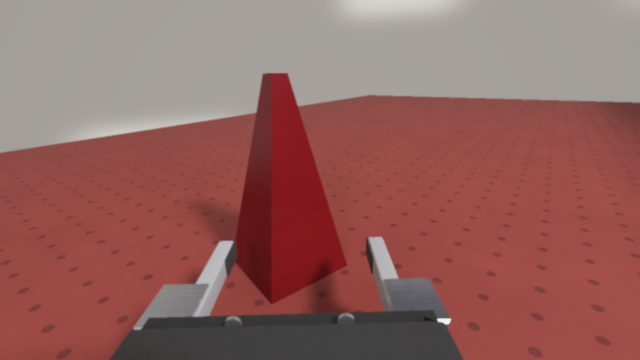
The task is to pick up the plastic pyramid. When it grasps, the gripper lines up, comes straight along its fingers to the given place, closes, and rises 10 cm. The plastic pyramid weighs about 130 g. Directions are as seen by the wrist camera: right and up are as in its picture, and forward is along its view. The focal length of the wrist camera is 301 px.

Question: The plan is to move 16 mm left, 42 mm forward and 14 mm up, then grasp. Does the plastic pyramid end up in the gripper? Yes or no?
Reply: No
